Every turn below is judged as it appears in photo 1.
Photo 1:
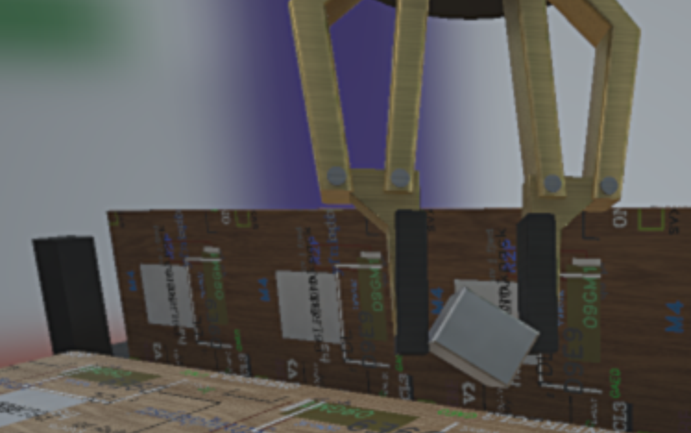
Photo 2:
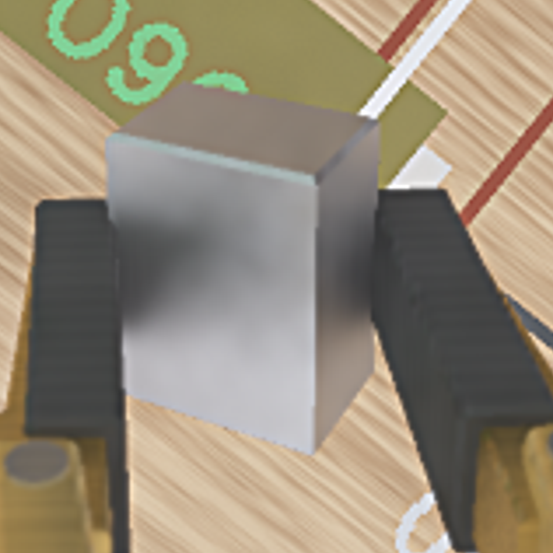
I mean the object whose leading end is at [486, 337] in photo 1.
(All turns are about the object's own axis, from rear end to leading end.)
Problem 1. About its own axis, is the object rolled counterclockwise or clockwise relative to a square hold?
Clockwise
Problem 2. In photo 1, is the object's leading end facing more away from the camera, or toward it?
Toward
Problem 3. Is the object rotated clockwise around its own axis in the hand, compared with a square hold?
Yes
